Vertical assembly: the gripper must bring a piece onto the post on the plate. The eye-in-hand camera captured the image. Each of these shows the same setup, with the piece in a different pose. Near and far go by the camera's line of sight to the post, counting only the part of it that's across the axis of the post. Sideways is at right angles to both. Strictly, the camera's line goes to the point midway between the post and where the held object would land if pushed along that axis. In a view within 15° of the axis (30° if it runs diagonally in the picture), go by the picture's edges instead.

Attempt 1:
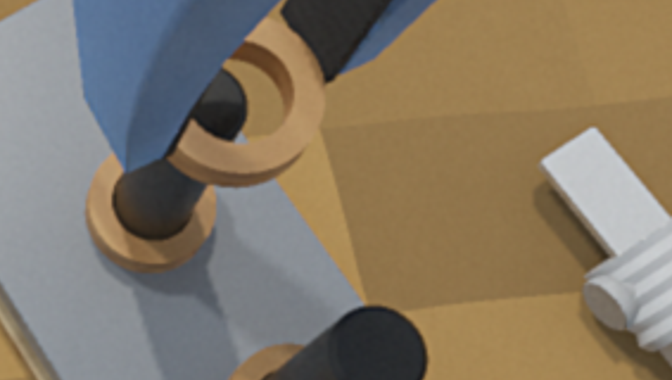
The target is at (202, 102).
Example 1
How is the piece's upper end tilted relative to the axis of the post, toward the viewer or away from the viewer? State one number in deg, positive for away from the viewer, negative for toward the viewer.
-2
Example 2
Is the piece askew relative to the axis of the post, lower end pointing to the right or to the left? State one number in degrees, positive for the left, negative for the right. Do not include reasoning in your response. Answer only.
-2
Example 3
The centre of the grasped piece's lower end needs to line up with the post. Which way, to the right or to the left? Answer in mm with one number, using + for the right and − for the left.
-2.9
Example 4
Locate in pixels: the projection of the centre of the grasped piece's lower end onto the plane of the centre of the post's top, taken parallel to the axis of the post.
(214, 137)

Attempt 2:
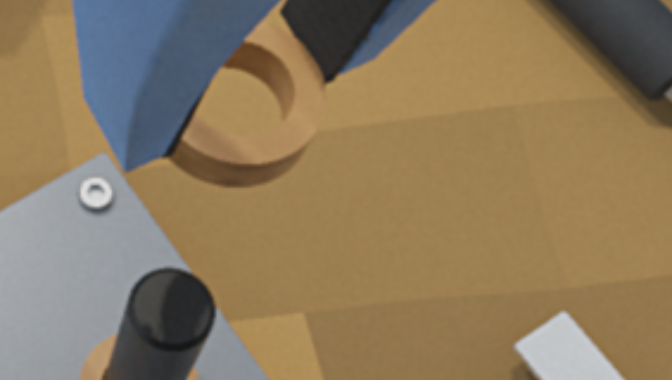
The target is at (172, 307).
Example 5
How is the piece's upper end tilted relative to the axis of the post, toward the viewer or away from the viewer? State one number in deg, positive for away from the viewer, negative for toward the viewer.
4
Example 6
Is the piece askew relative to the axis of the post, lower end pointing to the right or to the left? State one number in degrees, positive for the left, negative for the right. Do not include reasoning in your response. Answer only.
1
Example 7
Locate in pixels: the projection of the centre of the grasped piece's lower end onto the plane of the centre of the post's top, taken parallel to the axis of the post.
(190, 215)

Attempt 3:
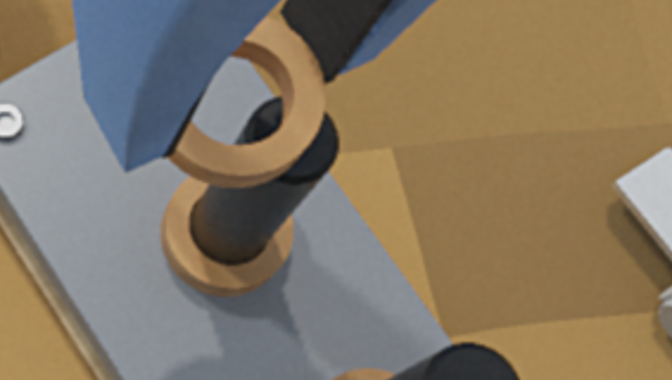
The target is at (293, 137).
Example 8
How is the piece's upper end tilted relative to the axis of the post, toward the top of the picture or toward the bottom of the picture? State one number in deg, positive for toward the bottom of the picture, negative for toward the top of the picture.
3
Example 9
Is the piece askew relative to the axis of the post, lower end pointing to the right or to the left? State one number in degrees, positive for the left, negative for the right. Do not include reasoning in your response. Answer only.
-3
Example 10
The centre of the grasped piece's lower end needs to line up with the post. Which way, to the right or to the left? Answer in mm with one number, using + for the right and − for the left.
8.8
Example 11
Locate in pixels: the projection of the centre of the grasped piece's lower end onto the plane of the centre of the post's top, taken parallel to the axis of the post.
(212, 138)

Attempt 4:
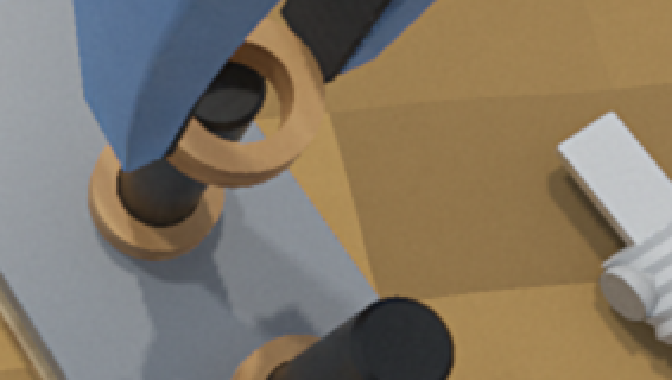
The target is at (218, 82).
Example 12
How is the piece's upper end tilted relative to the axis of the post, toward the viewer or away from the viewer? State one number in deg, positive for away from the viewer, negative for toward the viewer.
0
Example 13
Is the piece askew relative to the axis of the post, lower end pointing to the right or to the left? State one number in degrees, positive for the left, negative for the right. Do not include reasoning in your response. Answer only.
0
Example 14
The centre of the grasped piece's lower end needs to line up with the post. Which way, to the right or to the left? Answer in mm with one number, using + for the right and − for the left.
-2.2
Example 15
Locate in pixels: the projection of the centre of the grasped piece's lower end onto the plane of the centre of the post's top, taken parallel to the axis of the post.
(225, 112)

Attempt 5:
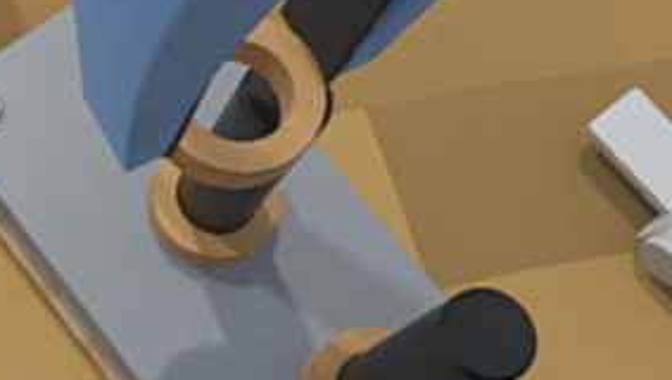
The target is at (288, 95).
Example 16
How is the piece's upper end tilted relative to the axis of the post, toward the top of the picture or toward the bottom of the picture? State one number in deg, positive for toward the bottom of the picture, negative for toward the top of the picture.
-1
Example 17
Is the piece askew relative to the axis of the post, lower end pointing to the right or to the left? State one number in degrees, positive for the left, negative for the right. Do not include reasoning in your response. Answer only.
-1
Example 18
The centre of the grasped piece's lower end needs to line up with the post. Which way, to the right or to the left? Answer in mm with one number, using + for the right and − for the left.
8.4
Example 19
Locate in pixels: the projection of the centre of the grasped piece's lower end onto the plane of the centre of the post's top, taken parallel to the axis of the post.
(213, 133)

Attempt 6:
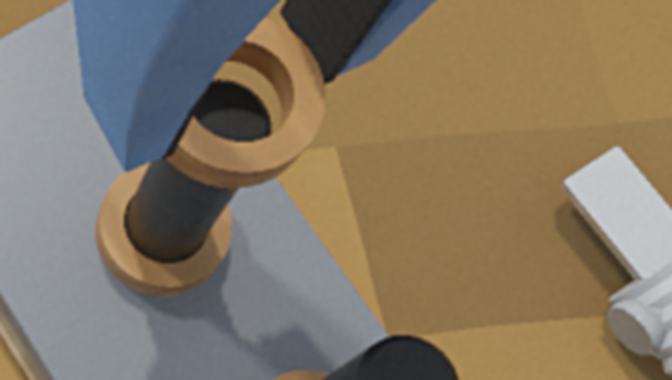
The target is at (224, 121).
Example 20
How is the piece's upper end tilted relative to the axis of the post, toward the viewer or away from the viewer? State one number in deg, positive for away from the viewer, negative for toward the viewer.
0
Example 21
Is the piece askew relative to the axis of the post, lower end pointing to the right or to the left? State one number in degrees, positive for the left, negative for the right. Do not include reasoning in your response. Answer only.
0
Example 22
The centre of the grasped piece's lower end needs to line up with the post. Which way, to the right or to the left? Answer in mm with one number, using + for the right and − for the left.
0.3
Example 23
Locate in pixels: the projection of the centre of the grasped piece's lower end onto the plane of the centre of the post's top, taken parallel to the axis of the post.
(221, 121)
